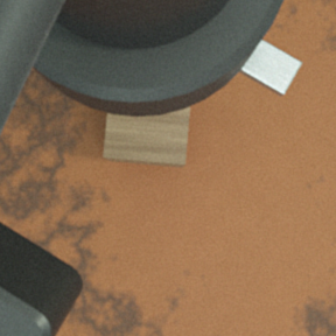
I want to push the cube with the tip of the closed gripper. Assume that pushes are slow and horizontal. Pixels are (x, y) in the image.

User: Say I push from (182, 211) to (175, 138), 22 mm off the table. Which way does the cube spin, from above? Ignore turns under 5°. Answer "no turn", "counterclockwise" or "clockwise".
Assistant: counterclockwise
